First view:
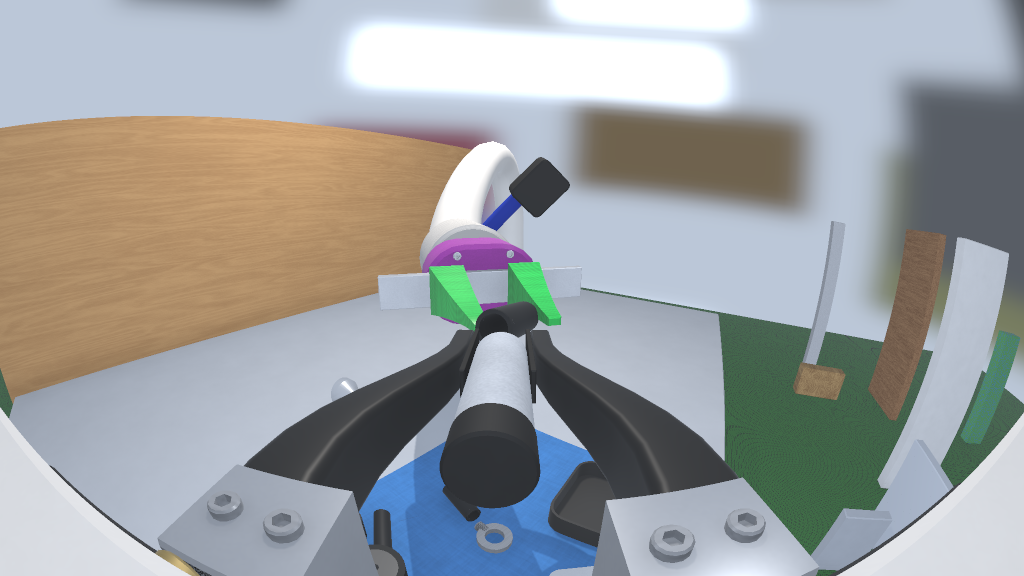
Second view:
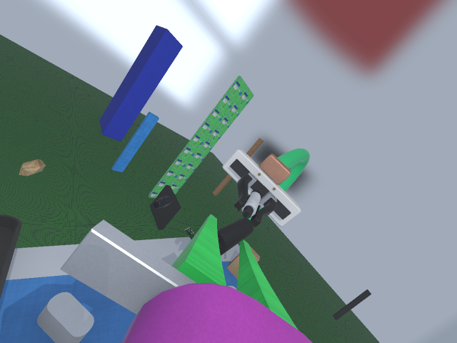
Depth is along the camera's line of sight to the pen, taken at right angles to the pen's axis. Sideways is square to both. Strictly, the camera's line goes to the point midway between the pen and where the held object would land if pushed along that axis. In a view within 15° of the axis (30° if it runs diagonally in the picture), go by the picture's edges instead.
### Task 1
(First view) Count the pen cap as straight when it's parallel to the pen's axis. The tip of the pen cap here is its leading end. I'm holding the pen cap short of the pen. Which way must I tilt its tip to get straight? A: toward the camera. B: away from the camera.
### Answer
B
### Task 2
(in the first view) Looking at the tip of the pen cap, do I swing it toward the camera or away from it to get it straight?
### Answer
Away
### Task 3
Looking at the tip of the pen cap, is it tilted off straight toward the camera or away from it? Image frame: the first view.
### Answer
Toward
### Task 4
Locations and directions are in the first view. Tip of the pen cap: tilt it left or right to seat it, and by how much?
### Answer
Right by 18°
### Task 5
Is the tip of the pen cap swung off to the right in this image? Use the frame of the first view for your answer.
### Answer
No.
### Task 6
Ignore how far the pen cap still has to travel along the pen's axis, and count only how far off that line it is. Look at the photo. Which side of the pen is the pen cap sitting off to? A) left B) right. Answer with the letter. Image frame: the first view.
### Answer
A
